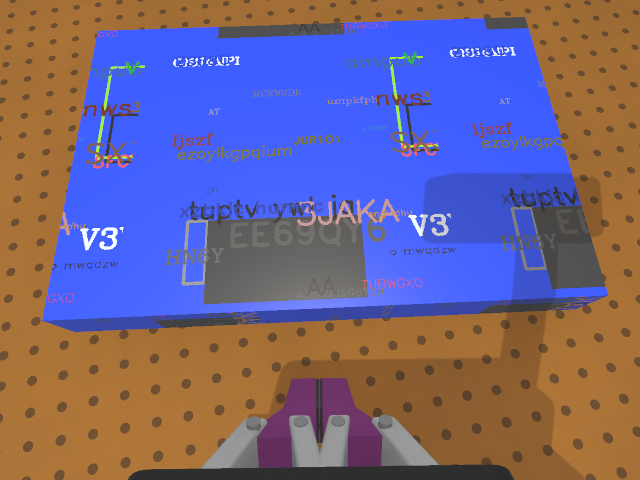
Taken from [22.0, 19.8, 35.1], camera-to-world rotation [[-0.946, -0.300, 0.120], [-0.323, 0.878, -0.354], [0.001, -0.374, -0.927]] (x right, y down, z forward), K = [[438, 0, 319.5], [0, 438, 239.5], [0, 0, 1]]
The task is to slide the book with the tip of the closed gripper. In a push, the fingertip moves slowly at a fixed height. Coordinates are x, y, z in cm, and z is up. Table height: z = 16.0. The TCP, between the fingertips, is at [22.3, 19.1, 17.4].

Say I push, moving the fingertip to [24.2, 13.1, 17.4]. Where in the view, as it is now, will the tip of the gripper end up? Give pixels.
[320, 242]

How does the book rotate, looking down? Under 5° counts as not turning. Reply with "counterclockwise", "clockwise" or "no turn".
no turn
